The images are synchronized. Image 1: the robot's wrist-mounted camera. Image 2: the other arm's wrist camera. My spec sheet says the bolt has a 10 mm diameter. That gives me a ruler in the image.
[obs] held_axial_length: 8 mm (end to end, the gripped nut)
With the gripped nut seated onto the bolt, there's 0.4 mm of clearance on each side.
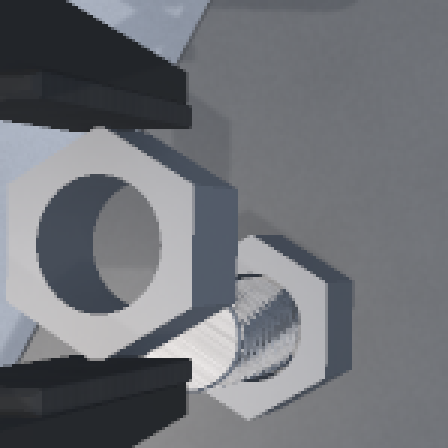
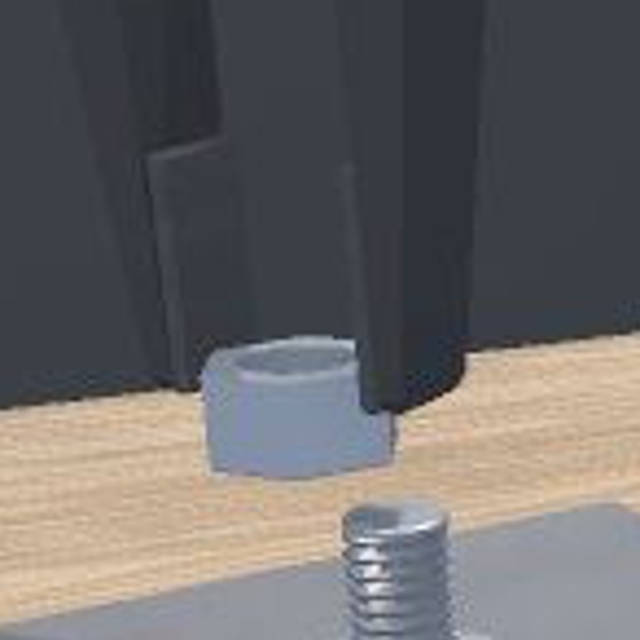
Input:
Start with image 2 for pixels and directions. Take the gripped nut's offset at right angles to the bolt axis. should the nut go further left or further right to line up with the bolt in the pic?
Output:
further right
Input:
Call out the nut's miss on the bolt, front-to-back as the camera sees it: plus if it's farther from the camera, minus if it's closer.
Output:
+3.7 mm
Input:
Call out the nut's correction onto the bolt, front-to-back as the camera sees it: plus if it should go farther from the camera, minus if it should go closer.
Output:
-3.7 mm
